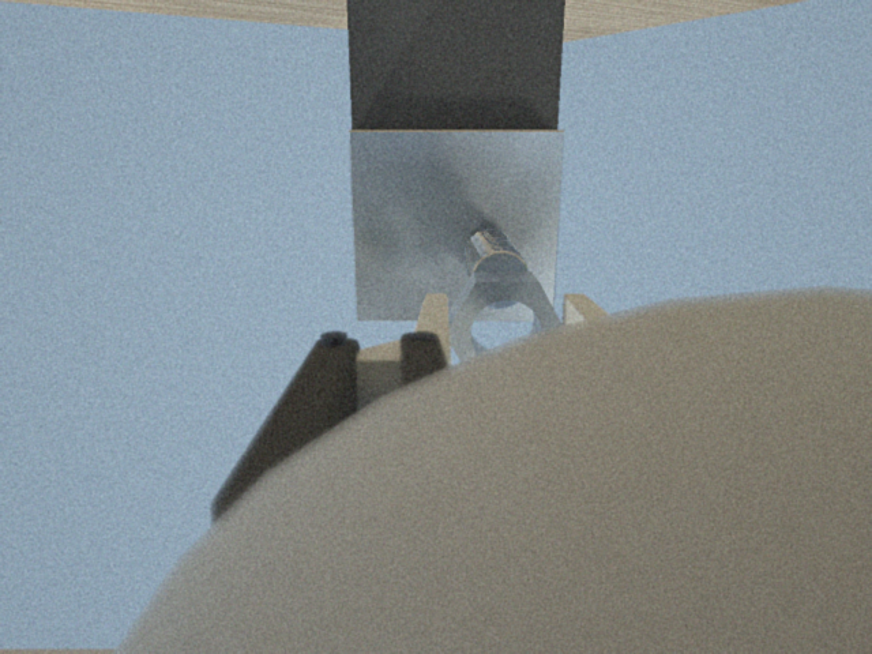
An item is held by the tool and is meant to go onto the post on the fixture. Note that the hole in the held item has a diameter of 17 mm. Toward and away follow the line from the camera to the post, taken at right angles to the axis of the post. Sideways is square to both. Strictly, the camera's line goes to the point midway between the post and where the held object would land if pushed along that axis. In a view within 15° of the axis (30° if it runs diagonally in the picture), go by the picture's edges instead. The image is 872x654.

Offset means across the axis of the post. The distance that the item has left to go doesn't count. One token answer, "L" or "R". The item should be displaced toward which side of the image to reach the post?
R
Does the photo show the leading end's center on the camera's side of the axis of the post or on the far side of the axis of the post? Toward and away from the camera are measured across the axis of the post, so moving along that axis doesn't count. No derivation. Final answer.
Far side
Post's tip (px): (500, 280)
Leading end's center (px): (500, 319)
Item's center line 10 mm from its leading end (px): (504, 330)
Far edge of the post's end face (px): (510, 305)
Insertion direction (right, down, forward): [0.00, -0.30, 0.95]
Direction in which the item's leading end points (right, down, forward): [0.01, -0.27, 0.96]
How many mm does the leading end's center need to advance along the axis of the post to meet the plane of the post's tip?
Unclear when looking along the axis: probably 0 to 4 mm. A side view would settle it.
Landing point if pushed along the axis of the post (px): (500, 319)
